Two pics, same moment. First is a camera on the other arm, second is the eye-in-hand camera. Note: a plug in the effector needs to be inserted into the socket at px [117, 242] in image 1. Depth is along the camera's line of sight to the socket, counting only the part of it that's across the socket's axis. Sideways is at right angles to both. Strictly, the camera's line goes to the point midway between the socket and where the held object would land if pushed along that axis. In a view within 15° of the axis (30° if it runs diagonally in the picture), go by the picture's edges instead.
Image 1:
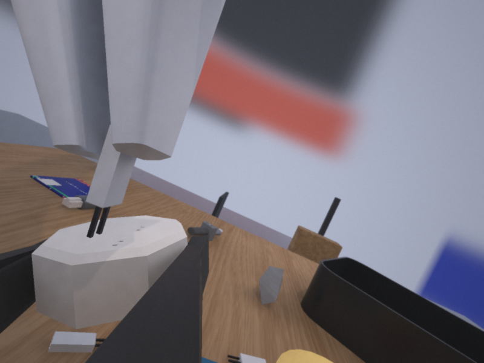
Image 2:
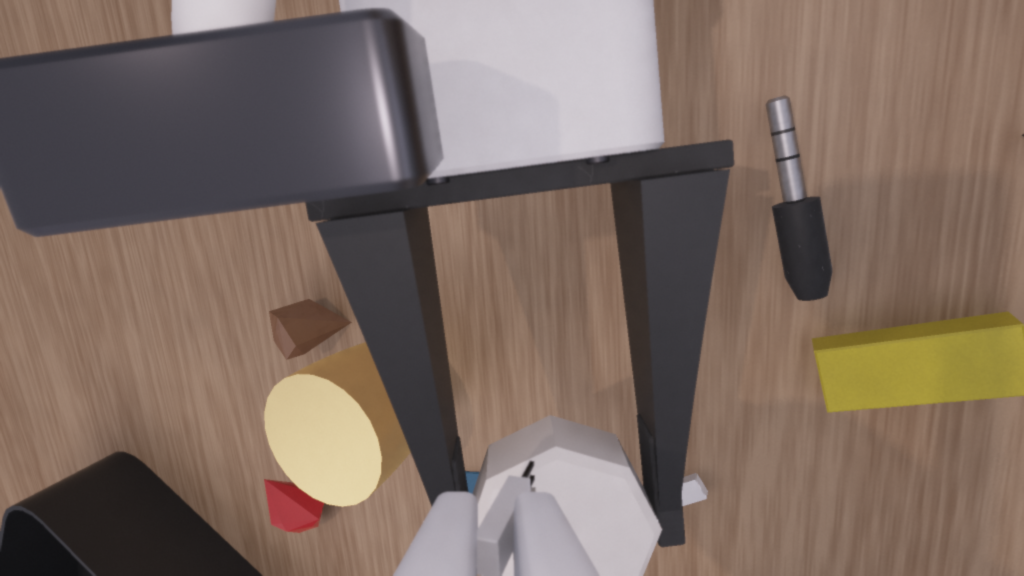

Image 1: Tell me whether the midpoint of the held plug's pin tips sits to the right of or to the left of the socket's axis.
Left
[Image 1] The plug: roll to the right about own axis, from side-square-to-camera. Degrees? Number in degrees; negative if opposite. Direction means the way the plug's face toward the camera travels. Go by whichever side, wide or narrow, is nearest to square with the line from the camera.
-30.1
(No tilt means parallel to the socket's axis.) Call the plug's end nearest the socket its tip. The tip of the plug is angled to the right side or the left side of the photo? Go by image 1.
It is angled to the left side.
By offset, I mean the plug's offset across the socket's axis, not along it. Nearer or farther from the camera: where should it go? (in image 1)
farther
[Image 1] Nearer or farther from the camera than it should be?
nearer
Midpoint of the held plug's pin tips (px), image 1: (94, 235)
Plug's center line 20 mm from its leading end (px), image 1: (118, 161)
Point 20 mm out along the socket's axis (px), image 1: (114, 175)
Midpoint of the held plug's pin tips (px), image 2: (532, 469)
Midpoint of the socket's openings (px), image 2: (533, 497)
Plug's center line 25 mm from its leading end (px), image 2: (492, 546)
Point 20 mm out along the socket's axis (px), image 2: (537, 553)
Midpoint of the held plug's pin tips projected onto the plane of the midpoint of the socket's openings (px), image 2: (531, 457)
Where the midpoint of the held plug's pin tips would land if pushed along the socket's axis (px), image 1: (95, 256)
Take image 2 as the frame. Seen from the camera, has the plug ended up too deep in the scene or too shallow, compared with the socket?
Too shallow
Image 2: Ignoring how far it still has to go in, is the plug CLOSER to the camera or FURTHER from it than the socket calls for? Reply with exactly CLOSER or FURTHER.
CLOSER
